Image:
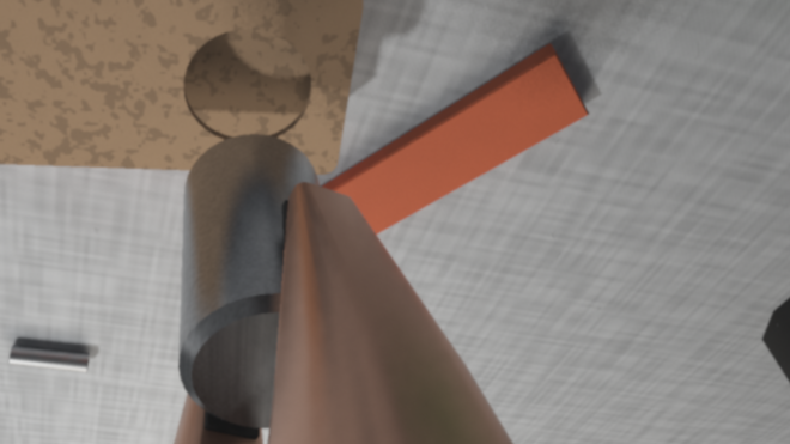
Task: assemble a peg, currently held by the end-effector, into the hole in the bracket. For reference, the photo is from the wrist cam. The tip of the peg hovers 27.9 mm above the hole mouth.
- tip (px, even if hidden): (251, 191)
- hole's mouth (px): (247, 90)
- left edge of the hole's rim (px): (183, 90)
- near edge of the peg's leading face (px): (250, 138)
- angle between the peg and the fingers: 11 degrees
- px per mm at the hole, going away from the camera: 3.7
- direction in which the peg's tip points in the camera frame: [-0.07, -0.62, 0.78]
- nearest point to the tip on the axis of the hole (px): (248, 160)
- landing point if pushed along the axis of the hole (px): (250, 120)
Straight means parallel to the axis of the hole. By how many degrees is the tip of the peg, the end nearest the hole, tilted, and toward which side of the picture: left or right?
3° to the left
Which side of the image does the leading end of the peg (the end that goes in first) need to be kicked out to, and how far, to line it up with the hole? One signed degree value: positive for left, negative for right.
-3°
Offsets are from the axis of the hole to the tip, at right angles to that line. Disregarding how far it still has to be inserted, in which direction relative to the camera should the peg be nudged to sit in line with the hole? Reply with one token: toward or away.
toward
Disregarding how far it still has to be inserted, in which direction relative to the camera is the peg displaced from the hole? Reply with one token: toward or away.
away
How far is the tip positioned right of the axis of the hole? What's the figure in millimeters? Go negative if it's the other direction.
1
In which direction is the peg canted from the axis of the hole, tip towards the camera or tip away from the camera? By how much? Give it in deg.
away, 8 degrees
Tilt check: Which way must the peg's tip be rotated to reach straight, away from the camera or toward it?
The tip must be rotated 8° toward the camera.
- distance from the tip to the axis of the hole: 9 mm
